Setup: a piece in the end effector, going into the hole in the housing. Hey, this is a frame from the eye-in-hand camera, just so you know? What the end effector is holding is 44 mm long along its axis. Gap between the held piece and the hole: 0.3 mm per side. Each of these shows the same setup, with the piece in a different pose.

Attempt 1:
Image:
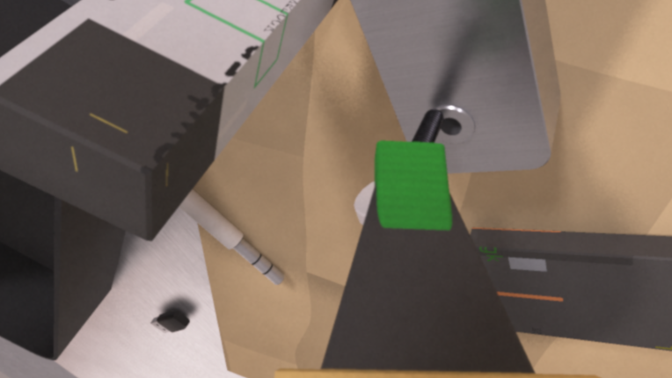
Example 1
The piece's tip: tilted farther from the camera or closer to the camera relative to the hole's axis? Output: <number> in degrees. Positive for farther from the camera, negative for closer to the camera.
13
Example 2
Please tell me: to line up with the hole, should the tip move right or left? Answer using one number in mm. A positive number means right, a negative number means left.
4.5
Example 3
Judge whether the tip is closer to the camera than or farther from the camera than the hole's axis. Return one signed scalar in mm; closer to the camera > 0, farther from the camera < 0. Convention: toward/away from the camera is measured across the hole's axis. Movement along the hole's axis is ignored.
2.0
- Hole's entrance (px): [450, 126]
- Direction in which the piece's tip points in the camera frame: [0.28, -0.55, 0.78]

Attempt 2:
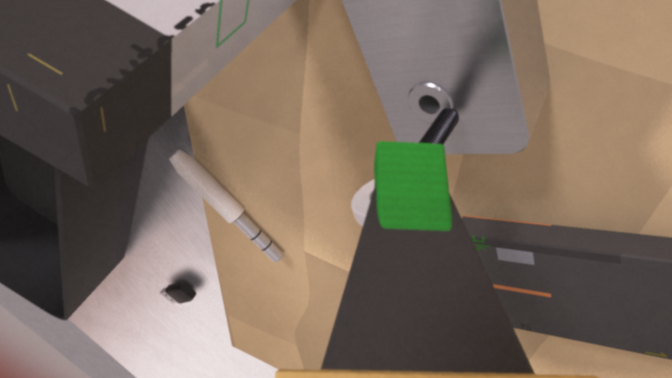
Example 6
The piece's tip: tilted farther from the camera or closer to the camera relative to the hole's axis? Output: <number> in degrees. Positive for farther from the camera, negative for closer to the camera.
10
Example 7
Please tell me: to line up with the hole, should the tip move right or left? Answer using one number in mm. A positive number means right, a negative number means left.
-5.7
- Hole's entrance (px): [429, 104]
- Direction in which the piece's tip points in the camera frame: [0.39, -0.55, 0.73]
